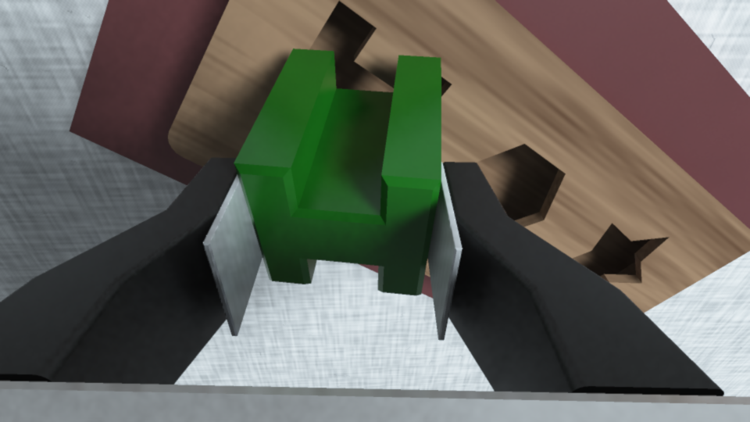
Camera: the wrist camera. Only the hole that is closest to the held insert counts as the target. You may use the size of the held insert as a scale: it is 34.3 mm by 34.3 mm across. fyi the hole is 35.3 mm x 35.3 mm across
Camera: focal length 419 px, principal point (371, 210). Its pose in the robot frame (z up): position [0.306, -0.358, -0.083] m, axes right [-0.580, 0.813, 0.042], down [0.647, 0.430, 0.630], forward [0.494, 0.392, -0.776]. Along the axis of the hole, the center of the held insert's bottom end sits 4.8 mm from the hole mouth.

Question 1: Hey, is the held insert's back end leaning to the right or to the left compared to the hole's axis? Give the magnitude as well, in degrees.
left, 9 deg
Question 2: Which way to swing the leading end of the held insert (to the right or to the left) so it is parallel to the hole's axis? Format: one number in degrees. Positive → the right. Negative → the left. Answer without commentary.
-9
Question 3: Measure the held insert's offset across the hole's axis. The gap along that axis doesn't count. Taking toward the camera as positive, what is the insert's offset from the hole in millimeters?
-1.5 mm
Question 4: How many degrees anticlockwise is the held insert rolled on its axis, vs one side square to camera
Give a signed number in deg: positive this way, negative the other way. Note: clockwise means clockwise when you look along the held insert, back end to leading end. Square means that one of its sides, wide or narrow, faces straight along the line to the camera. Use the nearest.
10
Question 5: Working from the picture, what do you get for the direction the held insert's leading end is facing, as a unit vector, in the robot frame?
[-0.20, 0.05, -0.98]
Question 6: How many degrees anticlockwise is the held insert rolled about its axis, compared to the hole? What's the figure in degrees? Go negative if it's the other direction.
35
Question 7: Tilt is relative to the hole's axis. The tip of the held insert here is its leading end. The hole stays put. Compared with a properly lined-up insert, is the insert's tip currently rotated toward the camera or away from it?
The tip is rotated 8° toward the camera.
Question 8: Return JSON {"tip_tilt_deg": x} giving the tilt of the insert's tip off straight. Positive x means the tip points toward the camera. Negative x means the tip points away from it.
{"tip_tilt_deg": 8}
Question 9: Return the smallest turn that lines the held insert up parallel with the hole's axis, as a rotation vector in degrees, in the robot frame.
[-3, -12, 0]
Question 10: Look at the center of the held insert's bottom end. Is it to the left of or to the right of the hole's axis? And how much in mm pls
right, 1.9 mm
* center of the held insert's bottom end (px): (366, 113)
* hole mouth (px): (358, 100)
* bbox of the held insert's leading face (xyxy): [301, 52, 434, 163]
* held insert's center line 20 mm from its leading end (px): (356, 163)
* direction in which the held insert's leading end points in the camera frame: [0.11, -0.73, 0.68]
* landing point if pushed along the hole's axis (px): (366, 105)
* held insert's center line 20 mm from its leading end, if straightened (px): (369, 153)
